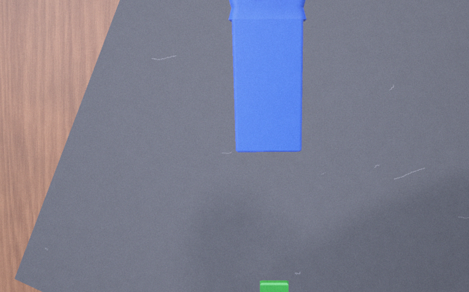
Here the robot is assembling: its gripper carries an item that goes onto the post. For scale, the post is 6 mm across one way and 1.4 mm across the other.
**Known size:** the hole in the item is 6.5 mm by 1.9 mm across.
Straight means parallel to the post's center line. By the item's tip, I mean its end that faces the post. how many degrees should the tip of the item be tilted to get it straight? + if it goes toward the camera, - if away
-7°

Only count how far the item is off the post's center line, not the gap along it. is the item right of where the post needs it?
no

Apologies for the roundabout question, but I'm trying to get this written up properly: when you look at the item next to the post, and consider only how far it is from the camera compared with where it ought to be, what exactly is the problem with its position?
It's too far from the camera
